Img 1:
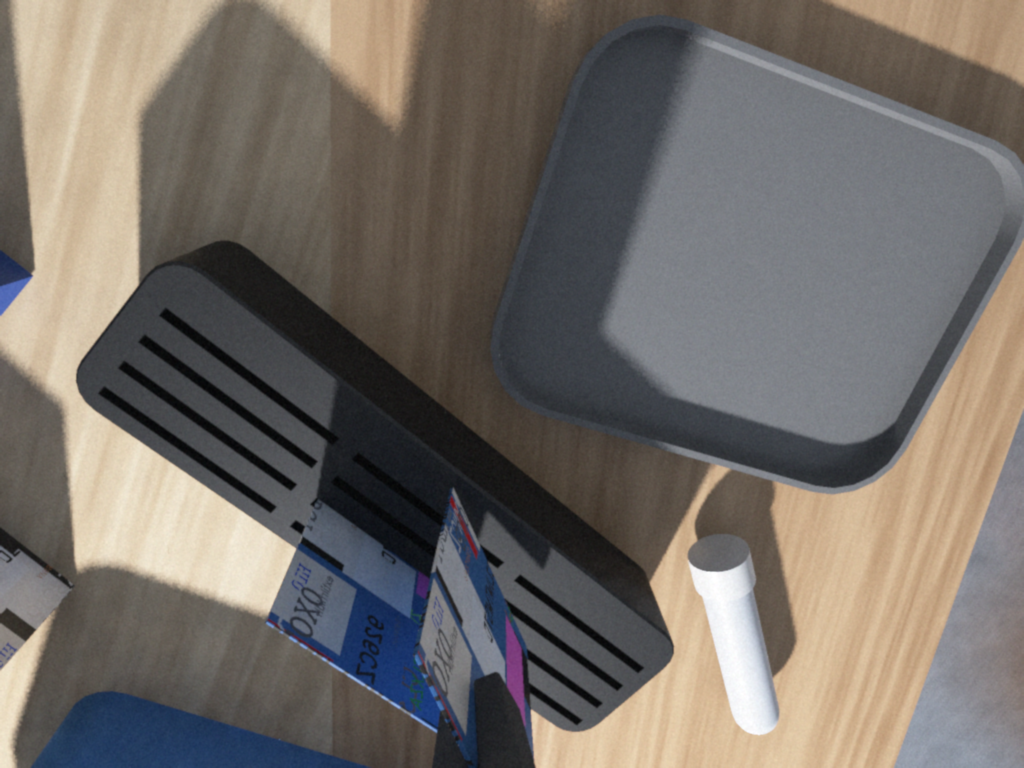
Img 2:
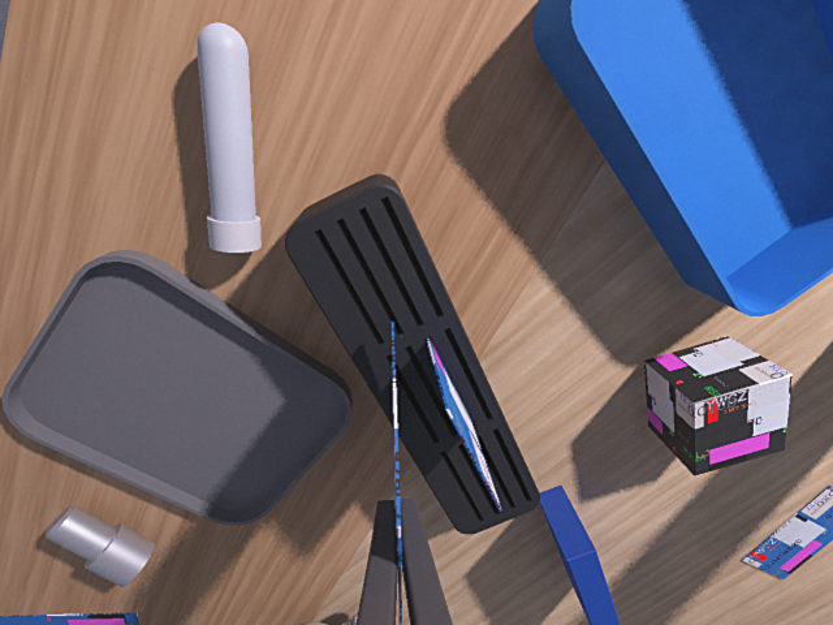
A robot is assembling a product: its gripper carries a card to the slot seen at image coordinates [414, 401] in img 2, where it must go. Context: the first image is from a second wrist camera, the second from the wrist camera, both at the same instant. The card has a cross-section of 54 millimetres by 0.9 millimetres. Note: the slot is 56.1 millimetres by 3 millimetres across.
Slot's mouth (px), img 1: (430, 512)
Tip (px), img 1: (489, 568)
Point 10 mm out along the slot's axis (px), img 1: (428, 531)
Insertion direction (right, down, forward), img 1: [-0.05, -0.34, 0.94]
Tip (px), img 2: (393, 372)
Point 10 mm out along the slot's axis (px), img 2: (416, 414)
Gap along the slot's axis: 6.7 mm
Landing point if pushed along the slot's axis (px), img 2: (392, 364)
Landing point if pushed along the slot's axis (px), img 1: (488, 555)
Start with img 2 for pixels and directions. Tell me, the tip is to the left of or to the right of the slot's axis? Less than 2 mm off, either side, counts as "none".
Left
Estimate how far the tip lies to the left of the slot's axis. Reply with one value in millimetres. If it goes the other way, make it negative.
7.5
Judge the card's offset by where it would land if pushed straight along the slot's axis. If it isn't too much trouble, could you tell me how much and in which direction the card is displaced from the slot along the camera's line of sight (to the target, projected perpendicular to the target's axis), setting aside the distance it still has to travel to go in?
21.6 mm toward the camera
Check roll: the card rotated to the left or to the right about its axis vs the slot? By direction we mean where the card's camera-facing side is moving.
Right
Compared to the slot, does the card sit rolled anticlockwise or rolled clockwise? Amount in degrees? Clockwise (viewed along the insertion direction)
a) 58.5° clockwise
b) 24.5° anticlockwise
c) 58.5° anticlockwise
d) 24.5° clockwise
d
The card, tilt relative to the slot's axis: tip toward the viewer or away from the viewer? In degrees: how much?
Toward, 10.0°
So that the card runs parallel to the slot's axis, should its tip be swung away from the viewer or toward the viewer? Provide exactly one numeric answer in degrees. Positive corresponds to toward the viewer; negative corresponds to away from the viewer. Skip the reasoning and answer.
-10.0
